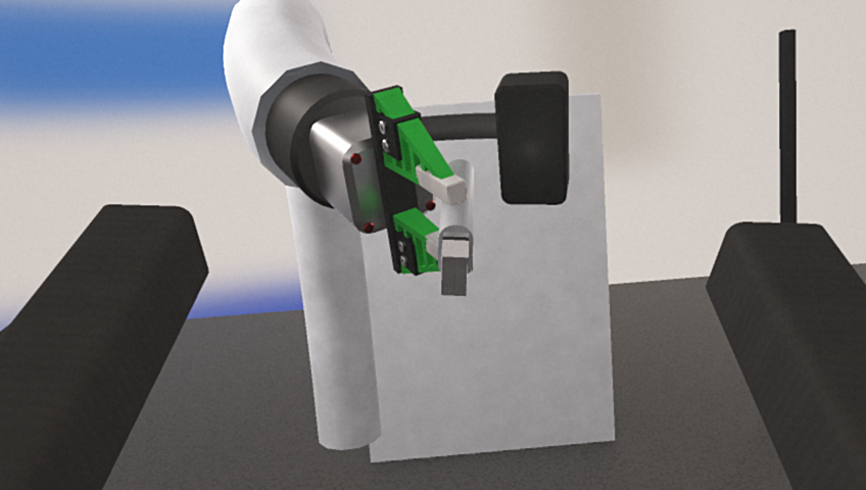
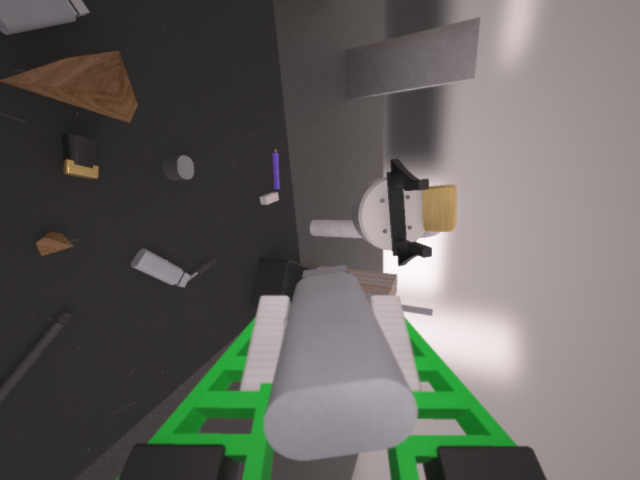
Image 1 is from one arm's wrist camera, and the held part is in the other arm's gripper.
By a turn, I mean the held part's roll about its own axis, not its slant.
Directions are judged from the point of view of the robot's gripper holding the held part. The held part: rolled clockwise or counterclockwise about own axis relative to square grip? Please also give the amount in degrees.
Counterclockwise, 7 degrees

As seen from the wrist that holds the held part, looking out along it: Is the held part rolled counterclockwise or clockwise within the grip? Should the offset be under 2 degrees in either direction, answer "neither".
Counterclockwise

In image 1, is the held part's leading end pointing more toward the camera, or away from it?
Toward

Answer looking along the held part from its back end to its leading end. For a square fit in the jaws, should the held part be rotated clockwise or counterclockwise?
Clockwise
